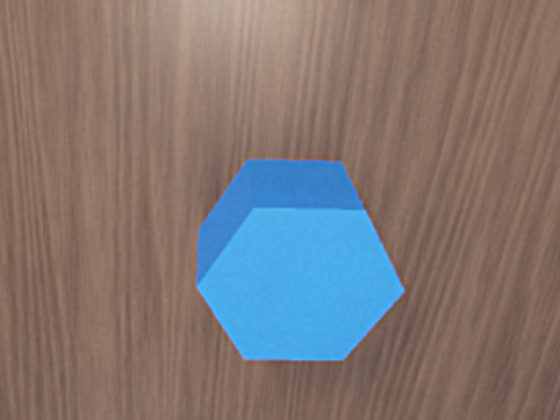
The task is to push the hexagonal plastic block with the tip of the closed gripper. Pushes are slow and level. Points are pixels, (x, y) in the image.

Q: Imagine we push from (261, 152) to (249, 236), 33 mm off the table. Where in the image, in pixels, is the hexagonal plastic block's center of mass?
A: (293, 258)

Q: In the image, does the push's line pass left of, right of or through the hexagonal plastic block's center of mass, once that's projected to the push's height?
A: Left of it

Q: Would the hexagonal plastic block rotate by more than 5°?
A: Yes.
